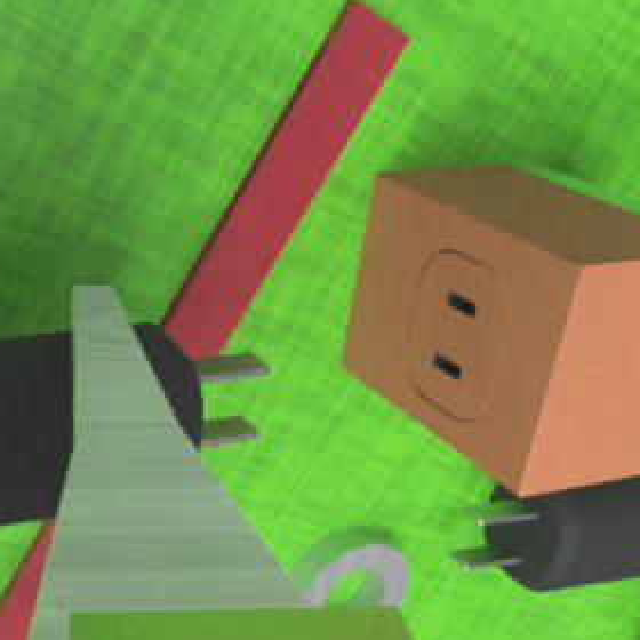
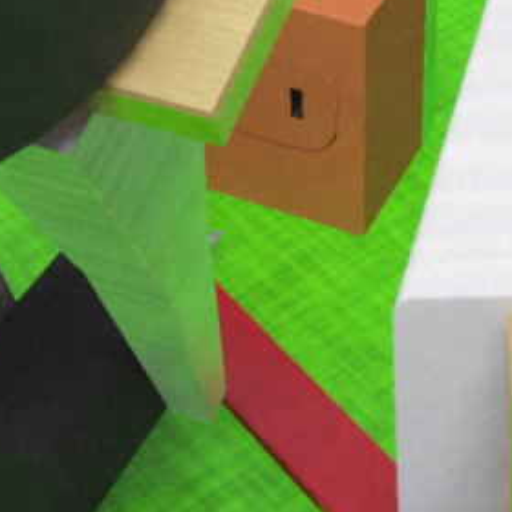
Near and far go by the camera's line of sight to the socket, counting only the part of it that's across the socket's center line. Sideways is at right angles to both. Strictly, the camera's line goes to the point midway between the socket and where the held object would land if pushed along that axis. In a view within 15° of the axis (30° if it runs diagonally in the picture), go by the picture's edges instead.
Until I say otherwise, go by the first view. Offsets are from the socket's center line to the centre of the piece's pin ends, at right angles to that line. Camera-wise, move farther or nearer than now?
Nearer
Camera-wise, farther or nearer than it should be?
Farther
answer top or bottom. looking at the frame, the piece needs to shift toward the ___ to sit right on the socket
top
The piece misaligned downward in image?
Yes
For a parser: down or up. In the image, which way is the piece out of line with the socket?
down
